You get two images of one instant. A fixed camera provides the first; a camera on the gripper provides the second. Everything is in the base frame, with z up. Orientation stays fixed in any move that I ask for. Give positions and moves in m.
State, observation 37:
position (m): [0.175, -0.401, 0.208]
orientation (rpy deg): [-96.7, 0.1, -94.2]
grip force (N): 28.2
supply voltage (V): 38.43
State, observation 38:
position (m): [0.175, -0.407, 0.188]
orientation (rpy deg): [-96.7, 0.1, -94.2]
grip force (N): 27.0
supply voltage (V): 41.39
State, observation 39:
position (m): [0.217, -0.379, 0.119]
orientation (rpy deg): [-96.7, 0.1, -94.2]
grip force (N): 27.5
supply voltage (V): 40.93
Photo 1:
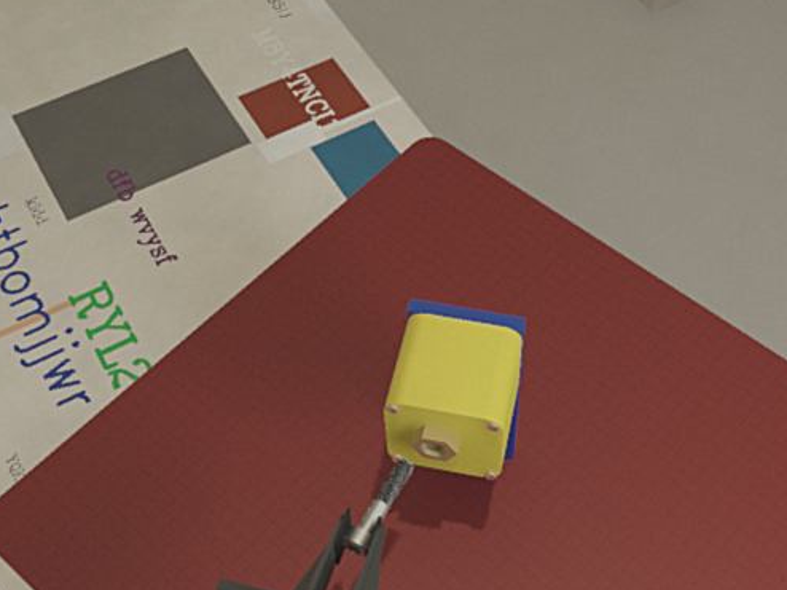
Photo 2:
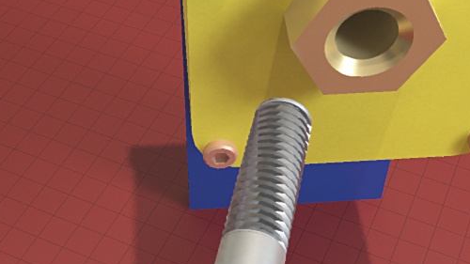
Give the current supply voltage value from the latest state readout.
40.93 V
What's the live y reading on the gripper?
-0.379 m
